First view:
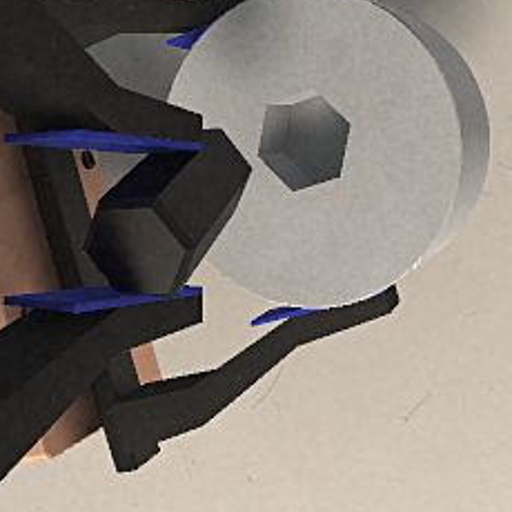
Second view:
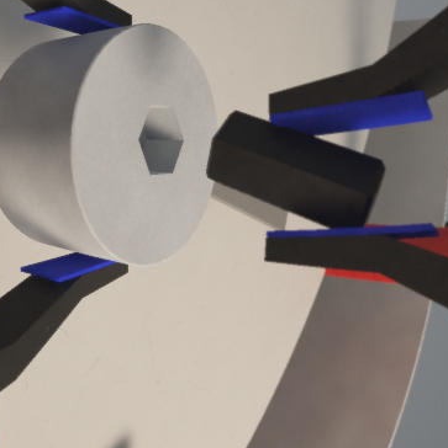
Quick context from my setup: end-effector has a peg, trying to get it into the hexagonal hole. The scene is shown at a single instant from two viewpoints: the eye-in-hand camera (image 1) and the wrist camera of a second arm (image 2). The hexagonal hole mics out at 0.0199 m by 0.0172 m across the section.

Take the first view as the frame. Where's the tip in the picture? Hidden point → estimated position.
(205,169)
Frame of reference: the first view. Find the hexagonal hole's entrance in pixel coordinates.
(302,140)
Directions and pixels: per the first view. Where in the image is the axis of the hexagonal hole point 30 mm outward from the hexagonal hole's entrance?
(232,148)
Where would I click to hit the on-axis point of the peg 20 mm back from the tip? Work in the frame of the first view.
(166,215)
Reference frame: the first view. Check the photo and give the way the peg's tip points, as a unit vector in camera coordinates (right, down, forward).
[0.33, -0.34, 0.88]
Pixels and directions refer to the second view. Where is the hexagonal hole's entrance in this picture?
(162,140)
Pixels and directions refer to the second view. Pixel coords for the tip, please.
(223,146)
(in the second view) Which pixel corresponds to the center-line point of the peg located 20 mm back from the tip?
(311,179)
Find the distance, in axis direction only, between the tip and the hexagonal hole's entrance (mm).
22.4
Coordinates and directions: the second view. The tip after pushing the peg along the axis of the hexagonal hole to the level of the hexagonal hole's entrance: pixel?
(139,144)
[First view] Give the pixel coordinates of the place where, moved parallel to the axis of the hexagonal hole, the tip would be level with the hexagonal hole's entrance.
(260,161)
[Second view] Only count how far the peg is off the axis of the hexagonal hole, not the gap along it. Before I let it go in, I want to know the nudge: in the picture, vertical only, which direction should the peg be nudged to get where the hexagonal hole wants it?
Up
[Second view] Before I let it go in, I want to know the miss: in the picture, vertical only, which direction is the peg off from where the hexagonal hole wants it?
Down
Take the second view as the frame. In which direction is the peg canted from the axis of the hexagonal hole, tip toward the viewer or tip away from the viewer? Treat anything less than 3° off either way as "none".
Toward
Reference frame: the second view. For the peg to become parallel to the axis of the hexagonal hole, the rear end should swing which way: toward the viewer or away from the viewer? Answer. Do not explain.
Toward
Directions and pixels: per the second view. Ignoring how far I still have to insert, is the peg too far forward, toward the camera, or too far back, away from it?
It's too far forward.
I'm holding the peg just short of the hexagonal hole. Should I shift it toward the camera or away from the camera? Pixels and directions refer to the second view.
I should shift it away from the camera.
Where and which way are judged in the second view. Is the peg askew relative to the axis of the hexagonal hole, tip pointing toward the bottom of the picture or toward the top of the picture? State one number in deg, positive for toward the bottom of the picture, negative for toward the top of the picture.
-18
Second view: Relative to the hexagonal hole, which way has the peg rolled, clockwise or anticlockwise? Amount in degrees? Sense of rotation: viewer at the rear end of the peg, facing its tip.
15° clockwise
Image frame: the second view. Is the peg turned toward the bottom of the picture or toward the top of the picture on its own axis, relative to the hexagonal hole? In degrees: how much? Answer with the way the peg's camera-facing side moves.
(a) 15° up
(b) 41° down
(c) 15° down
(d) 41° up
a
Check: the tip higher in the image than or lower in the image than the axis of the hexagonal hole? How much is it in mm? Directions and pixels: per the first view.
2.8 mm lower
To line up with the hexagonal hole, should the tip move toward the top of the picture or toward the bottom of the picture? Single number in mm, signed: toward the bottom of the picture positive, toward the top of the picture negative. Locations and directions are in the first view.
-2.8
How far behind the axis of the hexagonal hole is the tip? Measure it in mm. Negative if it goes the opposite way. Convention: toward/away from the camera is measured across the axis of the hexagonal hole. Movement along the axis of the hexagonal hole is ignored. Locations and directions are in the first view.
9.3
